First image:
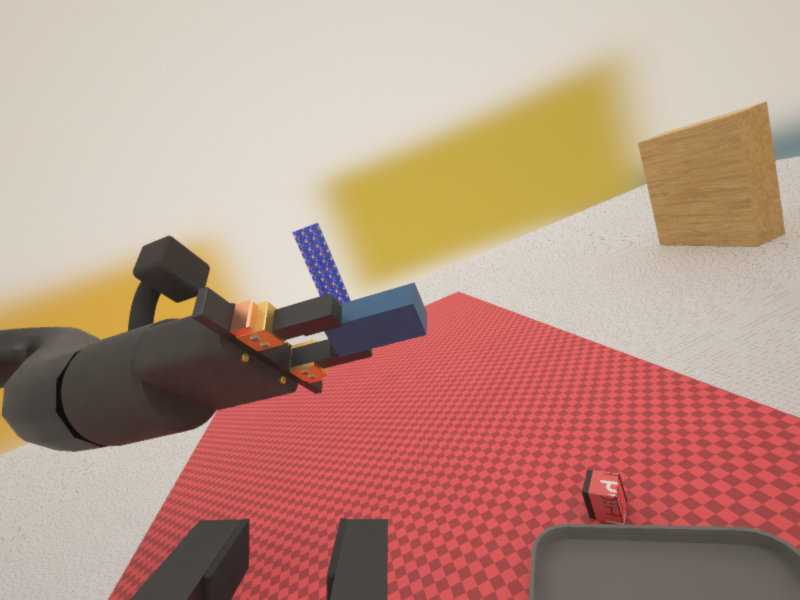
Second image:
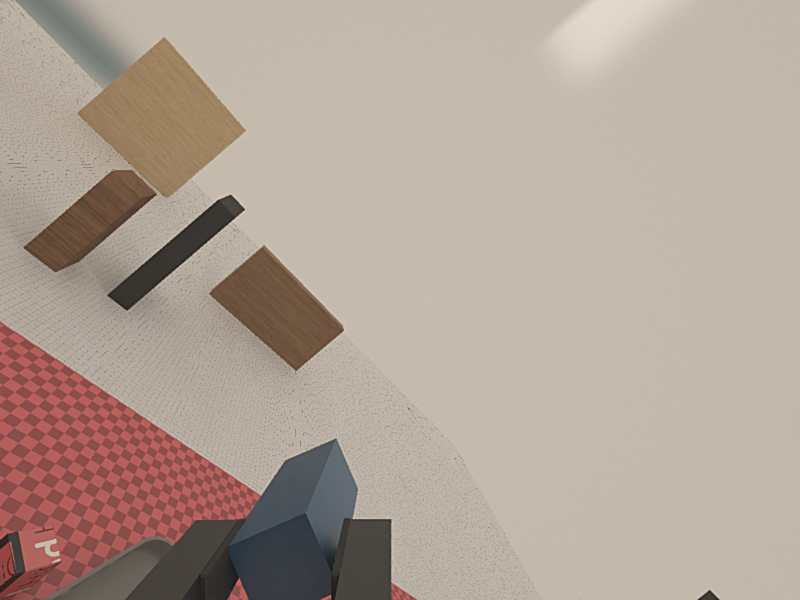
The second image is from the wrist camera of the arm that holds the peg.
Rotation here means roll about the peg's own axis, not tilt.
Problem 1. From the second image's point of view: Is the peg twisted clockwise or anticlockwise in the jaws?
anticlockwise
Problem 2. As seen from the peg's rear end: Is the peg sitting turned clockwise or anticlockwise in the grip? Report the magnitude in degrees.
23.5° anticlockwise
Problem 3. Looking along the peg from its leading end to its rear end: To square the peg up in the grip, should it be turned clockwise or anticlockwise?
anticlockwise
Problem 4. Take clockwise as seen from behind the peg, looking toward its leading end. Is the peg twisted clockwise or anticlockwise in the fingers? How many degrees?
23.5° anticlockwise
